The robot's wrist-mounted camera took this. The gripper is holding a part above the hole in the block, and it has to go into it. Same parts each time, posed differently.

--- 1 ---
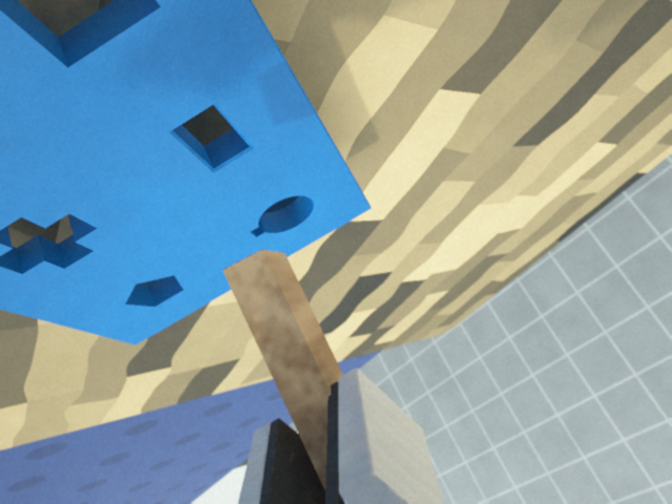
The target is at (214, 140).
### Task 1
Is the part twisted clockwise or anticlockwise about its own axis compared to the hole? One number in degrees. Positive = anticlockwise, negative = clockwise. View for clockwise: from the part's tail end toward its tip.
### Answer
1
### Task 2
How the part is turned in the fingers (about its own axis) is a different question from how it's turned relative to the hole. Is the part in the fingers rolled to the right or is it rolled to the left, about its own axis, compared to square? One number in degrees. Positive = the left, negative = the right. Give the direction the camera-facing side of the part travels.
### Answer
-12
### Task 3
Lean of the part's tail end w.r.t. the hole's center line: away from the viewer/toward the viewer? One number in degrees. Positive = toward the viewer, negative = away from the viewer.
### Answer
-18
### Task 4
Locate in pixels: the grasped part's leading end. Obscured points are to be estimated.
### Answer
(255, 260)

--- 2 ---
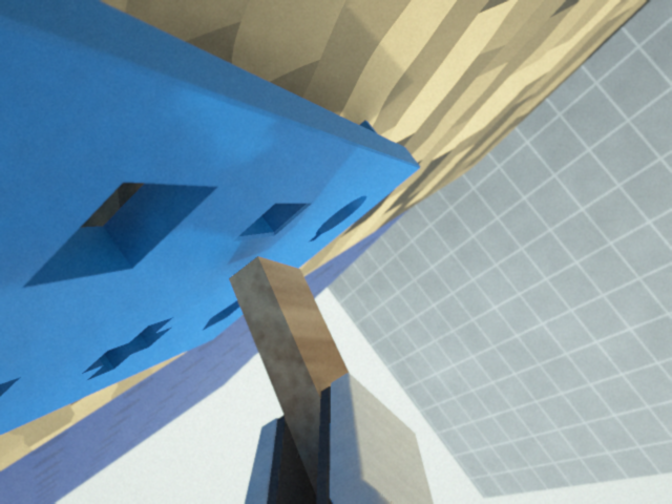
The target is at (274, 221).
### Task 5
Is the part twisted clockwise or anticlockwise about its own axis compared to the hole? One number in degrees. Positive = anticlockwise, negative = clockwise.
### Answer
0
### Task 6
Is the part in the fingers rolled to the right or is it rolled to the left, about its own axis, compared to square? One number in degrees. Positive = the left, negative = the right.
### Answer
0
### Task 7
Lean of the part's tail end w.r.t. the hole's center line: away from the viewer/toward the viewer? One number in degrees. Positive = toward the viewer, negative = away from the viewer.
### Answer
17
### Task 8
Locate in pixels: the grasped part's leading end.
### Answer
(265, 273)

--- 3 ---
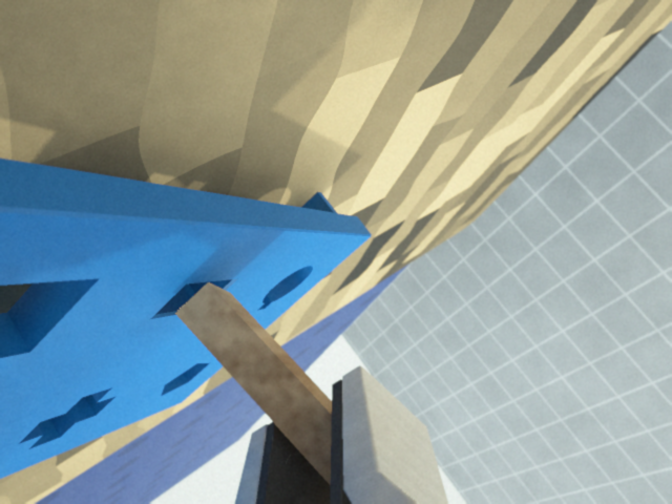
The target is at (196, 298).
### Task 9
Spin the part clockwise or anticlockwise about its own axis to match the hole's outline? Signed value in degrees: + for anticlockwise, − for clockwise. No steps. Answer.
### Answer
21
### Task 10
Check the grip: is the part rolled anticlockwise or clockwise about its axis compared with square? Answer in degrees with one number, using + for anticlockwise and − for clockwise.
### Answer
-22
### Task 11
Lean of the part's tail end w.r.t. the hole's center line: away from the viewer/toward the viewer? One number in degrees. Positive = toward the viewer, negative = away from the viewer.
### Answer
0
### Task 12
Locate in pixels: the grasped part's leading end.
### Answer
(204, 301)

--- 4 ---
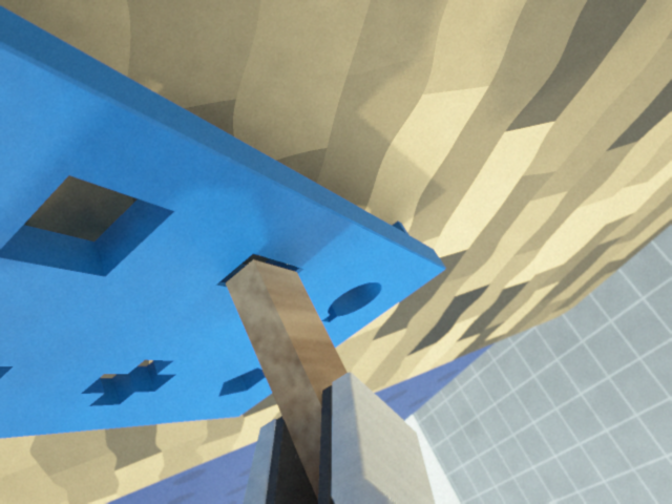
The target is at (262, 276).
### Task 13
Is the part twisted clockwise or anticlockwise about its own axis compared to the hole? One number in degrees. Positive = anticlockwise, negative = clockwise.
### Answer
0
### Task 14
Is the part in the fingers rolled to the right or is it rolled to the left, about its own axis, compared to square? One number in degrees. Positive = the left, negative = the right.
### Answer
1
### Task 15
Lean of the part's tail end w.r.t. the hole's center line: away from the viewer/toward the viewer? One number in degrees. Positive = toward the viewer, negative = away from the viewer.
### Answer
0
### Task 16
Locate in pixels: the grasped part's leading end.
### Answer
(262, 277)

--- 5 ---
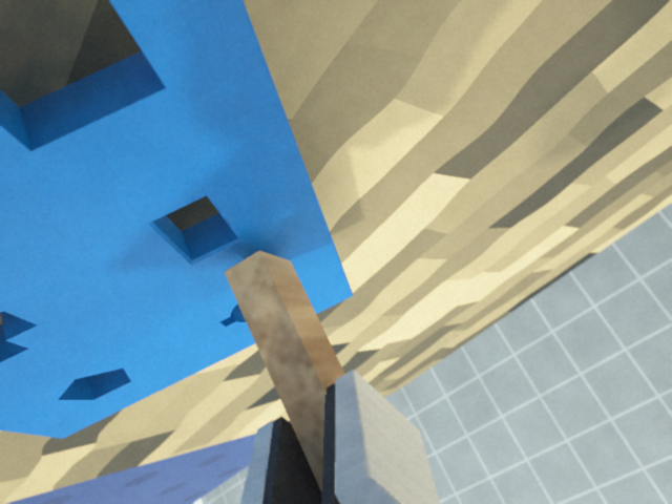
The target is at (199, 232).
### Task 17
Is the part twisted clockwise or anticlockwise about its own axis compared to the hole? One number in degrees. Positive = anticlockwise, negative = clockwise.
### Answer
14
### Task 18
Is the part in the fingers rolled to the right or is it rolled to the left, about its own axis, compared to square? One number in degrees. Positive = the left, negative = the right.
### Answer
-9
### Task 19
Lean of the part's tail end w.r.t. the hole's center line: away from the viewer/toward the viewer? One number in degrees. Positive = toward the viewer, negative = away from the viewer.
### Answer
-9
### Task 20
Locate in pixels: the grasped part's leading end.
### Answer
(259, 265)

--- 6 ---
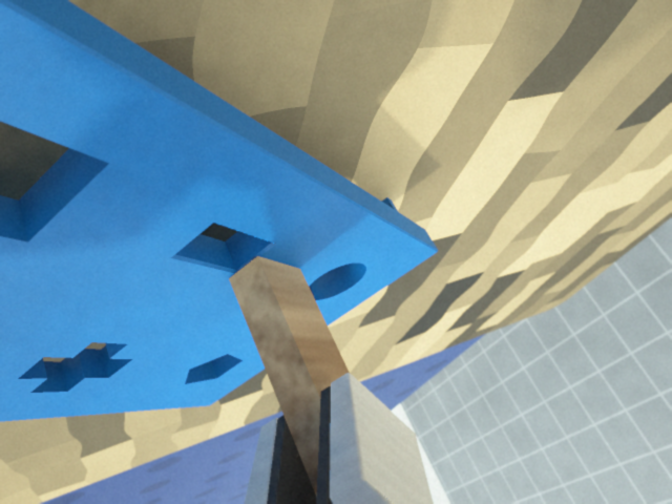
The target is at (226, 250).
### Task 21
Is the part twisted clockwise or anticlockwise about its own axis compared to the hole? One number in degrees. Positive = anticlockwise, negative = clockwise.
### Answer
0
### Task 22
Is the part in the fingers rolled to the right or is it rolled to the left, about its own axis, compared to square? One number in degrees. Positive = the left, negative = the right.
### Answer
0
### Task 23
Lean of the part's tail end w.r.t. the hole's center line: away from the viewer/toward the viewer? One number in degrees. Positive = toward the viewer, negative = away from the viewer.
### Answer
0
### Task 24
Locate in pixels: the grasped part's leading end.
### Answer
(265, 273)
